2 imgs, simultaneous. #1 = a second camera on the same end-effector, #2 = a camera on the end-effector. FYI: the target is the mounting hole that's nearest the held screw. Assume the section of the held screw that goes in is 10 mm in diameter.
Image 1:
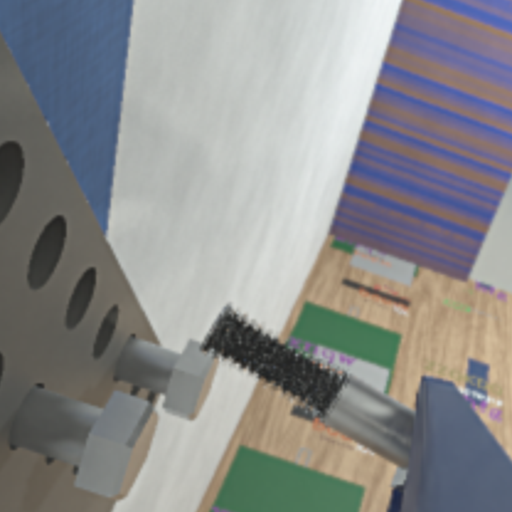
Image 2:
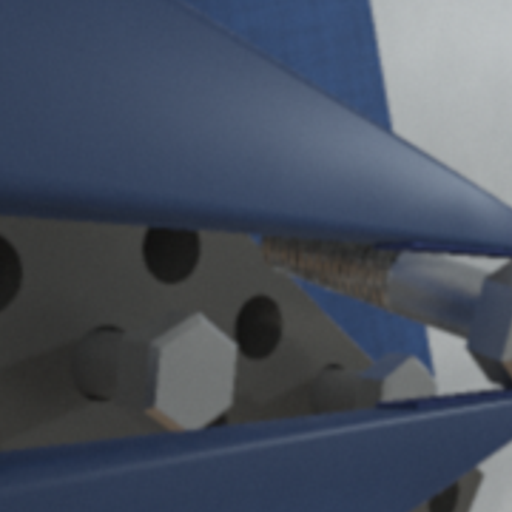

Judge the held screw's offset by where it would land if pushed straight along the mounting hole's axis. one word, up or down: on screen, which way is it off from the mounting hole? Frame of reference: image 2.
up
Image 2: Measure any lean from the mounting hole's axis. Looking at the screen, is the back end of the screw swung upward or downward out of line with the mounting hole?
downward
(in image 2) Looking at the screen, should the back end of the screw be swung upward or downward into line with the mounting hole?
upward
